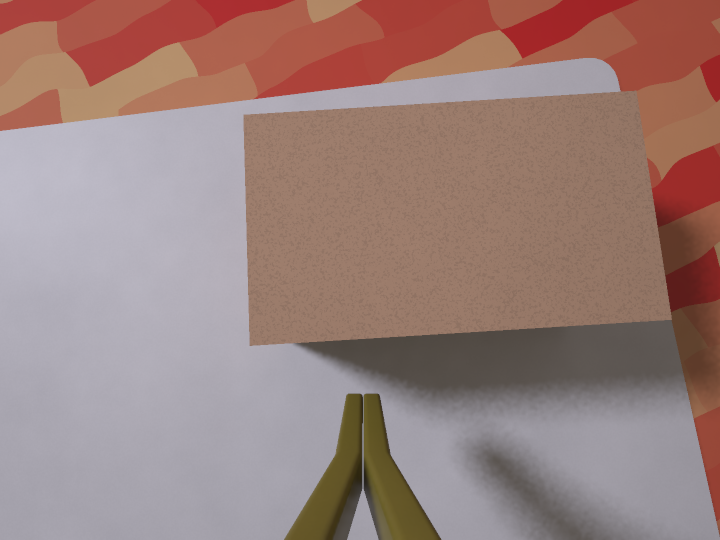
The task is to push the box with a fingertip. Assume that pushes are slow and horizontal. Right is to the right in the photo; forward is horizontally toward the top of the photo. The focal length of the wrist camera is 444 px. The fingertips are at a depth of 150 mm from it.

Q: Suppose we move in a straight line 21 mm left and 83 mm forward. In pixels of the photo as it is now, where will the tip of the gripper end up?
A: (305, 175)

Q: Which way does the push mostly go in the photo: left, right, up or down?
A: up

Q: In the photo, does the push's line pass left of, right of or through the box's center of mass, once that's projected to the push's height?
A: Left of it

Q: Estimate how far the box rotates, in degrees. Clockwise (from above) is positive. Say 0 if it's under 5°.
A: 41
